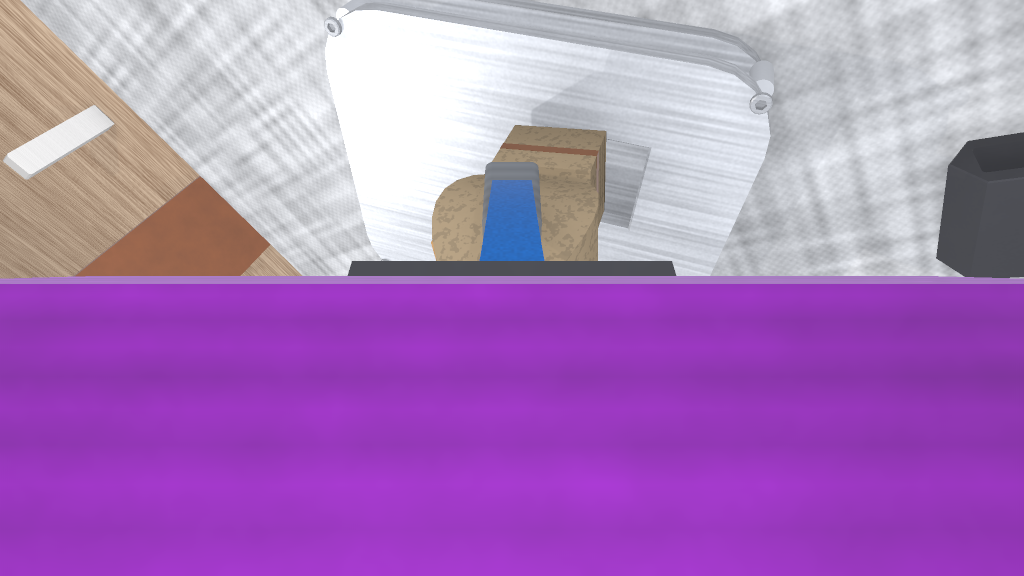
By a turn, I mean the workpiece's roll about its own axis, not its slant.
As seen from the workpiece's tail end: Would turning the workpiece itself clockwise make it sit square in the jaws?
Yes
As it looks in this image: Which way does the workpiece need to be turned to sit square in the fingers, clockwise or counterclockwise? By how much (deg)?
Clockwise, 7 degrees
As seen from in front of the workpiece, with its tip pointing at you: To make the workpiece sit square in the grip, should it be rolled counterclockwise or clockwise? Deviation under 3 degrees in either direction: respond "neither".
Counterclockwise
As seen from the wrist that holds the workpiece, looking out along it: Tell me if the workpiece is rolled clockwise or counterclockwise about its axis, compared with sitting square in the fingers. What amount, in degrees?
Counterclockwise, 7 degrees
